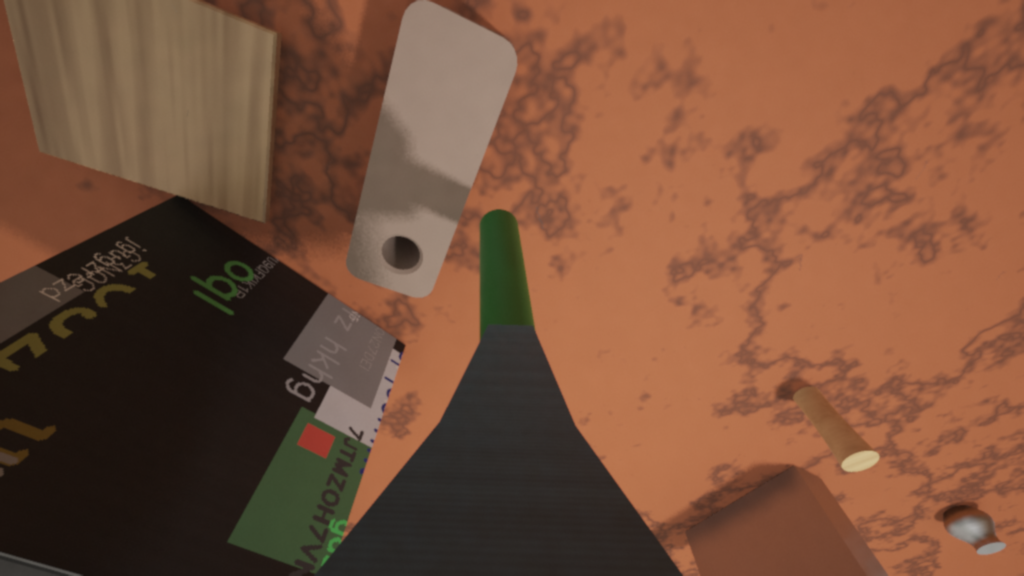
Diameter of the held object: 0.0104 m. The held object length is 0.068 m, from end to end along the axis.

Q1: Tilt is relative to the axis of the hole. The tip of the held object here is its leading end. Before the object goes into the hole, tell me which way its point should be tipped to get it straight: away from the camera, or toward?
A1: Away
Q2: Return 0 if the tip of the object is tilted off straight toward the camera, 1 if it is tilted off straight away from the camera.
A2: 0
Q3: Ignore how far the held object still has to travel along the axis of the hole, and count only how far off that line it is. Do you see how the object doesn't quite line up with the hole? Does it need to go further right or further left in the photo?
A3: It needs to go further left.
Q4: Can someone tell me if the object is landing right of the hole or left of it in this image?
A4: It's landing right of it.
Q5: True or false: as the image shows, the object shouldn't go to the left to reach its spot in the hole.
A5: False
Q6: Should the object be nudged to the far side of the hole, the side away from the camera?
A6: Yes
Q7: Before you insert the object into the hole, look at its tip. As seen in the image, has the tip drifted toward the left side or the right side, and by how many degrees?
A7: The left side, 5 degrees
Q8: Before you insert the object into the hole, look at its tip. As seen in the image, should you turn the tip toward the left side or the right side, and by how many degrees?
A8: The right side, 5 degrees
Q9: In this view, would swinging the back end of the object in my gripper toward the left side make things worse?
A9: No
